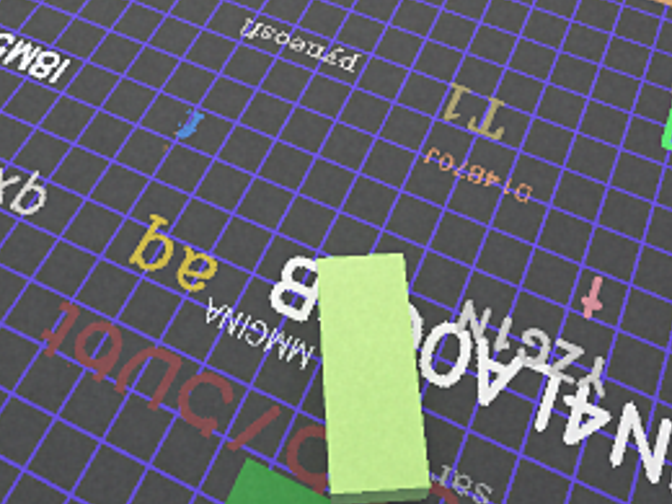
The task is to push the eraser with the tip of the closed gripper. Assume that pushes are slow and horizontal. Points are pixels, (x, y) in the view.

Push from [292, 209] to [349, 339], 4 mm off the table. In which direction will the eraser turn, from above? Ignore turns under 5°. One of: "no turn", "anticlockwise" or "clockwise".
no turn
